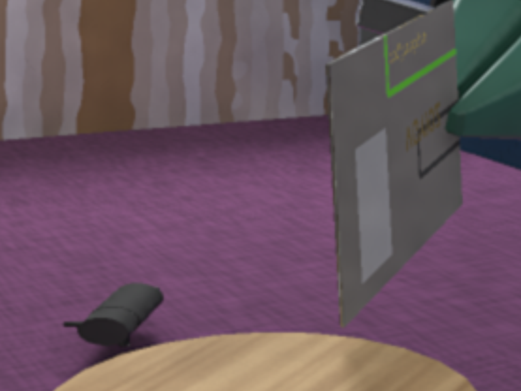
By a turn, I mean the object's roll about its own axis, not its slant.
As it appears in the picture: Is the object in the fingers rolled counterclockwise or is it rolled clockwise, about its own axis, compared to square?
counterclockwise
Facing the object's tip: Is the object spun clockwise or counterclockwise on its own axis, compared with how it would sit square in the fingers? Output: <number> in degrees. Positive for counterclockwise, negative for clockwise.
+16
